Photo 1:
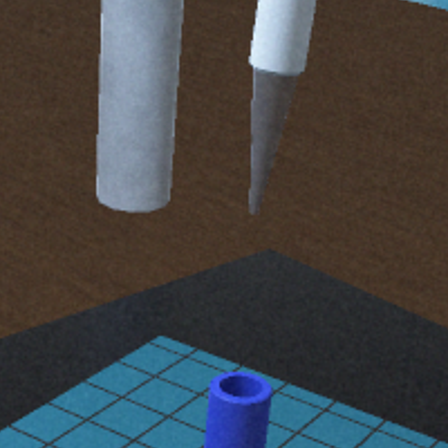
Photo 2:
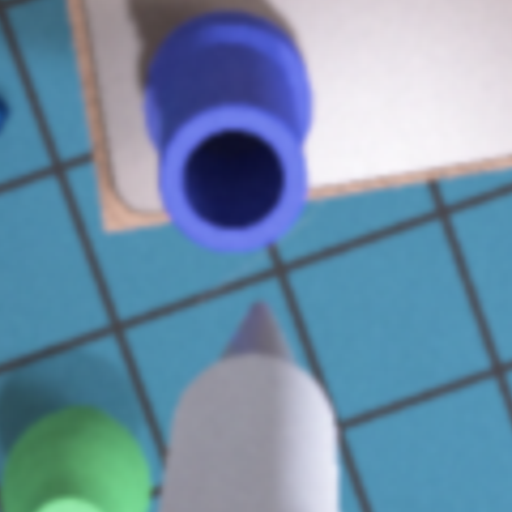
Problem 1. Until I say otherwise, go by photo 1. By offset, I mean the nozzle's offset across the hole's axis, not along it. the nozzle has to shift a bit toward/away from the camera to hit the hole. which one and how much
away, 1 mm
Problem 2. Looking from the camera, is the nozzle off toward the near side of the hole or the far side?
Near side
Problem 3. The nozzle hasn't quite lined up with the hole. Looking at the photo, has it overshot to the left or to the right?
It has overshot to the left.
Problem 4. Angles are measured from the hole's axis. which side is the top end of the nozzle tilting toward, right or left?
right
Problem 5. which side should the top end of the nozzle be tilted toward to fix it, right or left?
left
